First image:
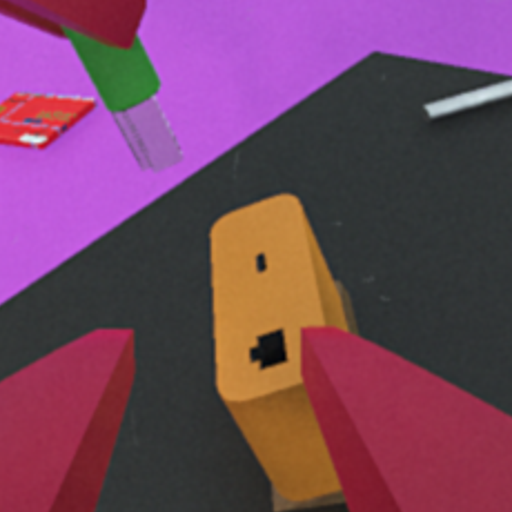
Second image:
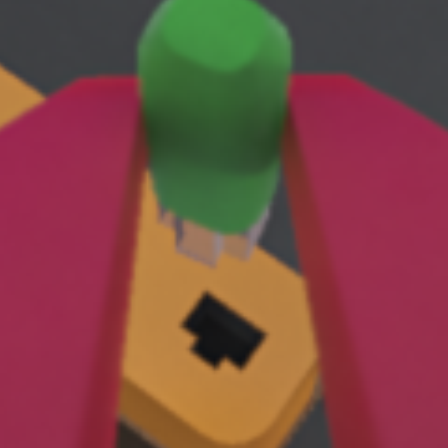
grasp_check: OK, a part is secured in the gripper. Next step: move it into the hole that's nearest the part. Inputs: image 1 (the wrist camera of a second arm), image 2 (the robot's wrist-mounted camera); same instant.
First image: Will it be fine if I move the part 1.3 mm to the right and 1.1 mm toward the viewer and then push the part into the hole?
No. Twist the part 11° clockwise, as seen from its back end. Then make that move, and push it straight in.
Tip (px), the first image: [165, 155]
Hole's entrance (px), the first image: [271, 348]
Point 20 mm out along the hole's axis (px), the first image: [241, 289]
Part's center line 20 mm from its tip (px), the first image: [122, 71]
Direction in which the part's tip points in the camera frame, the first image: [0.38, 0.75, 0.54]
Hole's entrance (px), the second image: [223, 330]
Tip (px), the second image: [214, 219]
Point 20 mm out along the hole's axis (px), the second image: [224, 296]
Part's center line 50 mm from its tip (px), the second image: [214, 53]
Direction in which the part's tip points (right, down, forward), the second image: [-0.01, 0.48, 0.88]
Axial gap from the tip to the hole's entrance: 58.2 mm
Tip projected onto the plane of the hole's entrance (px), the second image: [213, 335]
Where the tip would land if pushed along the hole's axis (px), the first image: [265, 348]
